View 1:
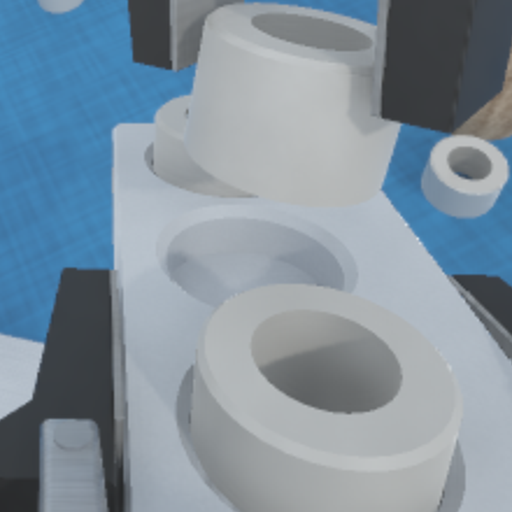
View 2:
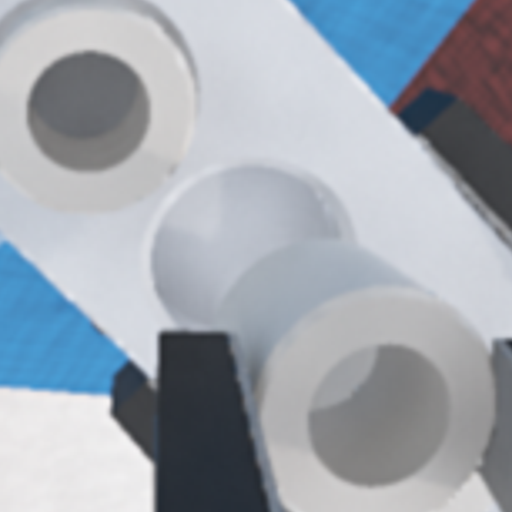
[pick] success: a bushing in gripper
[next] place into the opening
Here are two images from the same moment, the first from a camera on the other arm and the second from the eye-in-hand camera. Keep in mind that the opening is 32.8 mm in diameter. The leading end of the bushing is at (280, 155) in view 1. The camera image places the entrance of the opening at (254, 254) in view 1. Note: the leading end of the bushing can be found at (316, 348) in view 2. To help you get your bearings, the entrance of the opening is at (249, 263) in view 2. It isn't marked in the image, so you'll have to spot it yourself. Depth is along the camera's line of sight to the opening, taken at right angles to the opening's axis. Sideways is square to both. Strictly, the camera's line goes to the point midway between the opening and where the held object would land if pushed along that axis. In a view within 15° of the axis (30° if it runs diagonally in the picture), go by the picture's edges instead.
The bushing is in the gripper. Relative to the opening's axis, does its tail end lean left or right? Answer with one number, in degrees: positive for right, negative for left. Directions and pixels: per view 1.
6.1
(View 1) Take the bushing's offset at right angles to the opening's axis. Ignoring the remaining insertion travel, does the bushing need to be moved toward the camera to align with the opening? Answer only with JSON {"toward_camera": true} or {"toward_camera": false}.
{"toward_camera": false}
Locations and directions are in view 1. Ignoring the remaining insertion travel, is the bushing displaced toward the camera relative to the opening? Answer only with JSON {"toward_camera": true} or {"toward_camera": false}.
{"toward_camera": true}
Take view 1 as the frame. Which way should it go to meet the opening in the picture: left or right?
Left
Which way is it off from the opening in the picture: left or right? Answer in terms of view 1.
Right
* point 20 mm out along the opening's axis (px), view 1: (264, 158)
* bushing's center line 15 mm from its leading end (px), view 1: (301, 71)
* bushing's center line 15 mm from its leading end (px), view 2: (358, 392)
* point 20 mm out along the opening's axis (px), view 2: (277, 313)
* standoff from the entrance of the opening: 0.0237 m
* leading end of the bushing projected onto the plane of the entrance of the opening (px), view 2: (278, 285)
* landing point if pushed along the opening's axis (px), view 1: (266, 274)
